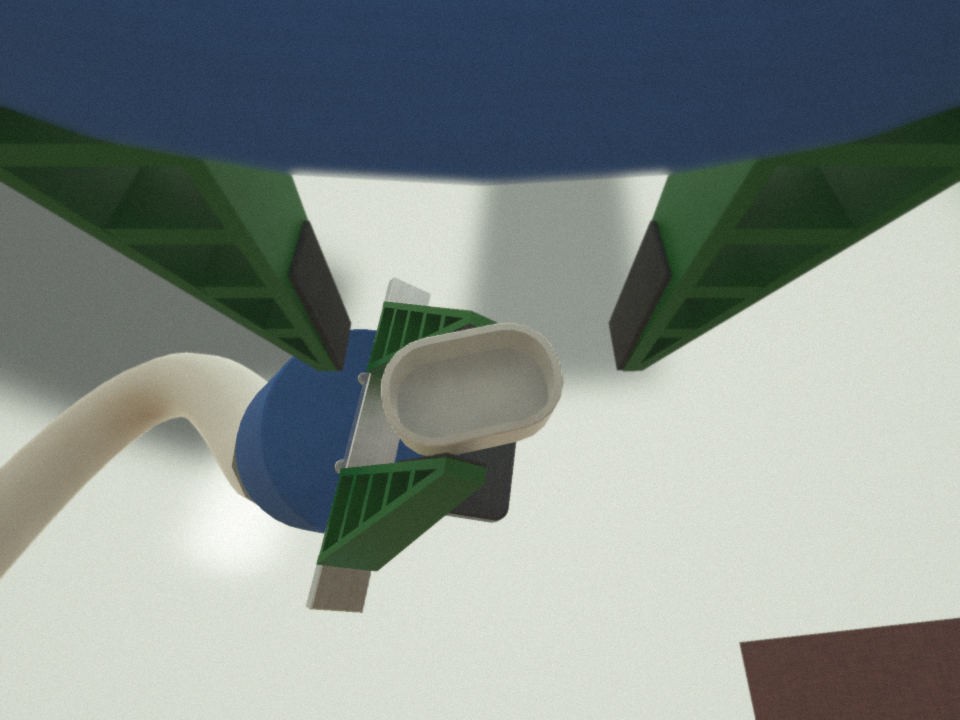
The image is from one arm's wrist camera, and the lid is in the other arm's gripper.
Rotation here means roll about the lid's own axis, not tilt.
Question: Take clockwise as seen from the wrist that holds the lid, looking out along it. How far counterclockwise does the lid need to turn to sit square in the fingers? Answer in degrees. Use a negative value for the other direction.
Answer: 21
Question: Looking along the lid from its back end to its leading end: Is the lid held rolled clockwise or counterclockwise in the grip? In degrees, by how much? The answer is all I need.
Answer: Clockwise, 21°
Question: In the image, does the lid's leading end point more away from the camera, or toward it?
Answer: Toward
